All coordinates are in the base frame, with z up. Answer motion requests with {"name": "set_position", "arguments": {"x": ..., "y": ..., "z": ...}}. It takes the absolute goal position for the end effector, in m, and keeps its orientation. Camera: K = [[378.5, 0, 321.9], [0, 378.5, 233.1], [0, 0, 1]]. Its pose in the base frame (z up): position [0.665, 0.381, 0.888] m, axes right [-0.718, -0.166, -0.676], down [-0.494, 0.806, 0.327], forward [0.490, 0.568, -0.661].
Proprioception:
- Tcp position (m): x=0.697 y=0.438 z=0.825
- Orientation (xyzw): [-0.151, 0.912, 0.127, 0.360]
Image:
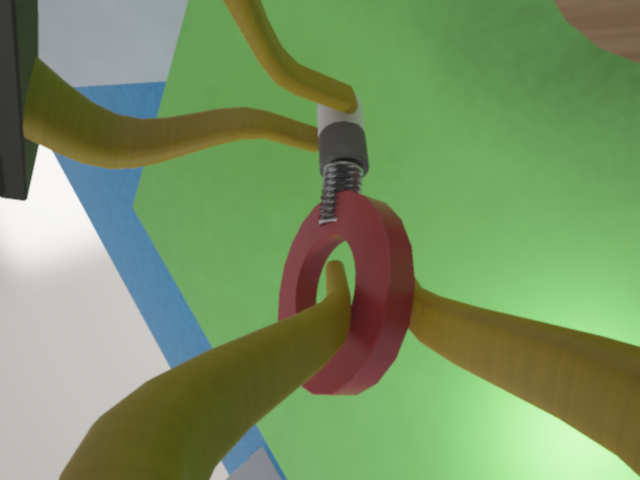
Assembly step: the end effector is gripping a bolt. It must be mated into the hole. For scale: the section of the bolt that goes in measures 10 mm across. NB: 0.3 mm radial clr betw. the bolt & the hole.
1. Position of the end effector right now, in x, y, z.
x=0.697 y=0.438 z=0.825
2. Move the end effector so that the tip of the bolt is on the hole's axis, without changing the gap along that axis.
{"name": "set_position", "arguments": {"x": 0.698, "y": 0.444, "z": 0.822}}
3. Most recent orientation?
[-0.151, 0.912, 0.127, 0.360]
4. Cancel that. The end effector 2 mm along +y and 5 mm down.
{"name": "set_position", "arguments": {"x": 0.697, "y": 0.440, "z": 0.820}}
